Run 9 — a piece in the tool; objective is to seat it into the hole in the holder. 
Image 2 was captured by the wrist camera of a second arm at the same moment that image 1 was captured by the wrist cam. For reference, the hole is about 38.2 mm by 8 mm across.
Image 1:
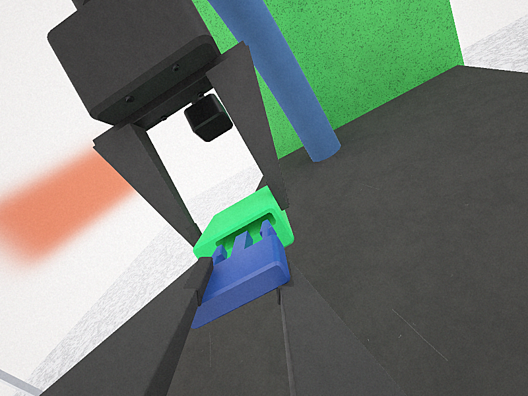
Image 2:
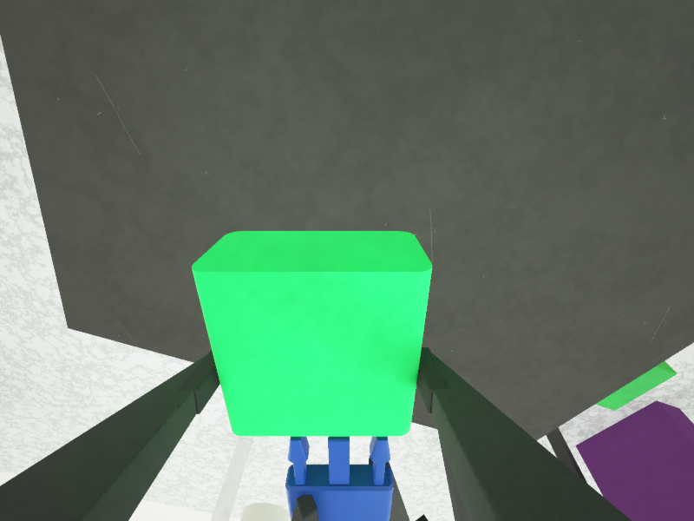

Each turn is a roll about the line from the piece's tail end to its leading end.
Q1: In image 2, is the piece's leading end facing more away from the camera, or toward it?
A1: toward
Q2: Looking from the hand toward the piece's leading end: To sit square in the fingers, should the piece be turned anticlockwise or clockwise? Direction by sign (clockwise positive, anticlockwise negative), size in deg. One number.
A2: 29.3
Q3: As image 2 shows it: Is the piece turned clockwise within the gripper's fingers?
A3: yes
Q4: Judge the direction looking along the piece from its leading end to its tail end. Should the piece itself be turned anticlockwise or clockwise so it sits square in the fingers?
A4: anticlockwise
